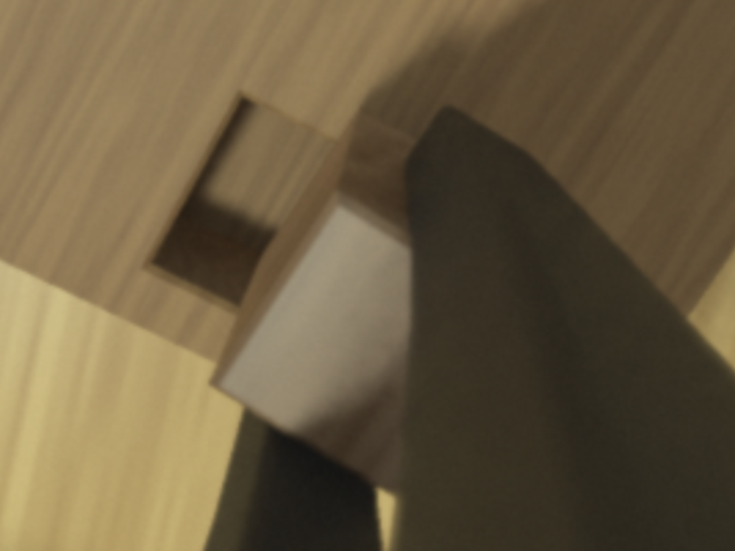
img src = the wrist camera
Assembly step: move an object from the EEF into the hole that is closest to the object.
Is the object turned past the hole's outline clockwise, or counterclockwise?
clockwise
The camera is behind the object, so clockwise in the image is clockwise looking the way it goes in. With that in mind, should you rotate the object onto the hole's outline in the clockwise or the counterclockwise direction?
Rotate it in the counterclockwise direction.
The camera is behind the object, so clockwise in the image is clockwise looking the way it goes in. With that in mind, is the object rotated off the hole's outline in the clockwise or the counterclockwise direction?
It's rotated off in the clockwise direction.
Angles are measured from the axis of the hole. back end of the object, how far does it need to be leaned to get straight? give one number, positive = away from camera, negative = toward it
+5°
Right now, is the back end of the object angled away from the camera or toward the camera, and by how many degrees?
Toward the camera, 5 degrees
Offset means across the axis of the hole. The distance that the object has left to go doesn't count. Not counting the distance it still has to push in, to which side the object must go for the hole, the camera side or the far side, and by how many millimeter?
To the far side, 2 mm.
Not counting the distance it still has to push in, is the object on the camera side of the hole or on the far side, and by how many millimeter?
On the camera side, 2 mm.
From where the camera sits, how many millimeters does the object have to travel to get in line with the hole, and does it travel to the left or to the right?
11 mm, to the left
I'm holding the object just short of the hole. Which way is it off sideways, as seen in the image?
Right.
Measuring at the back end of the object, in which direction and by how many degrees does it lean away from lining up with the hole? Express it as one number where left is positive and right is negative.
+4°
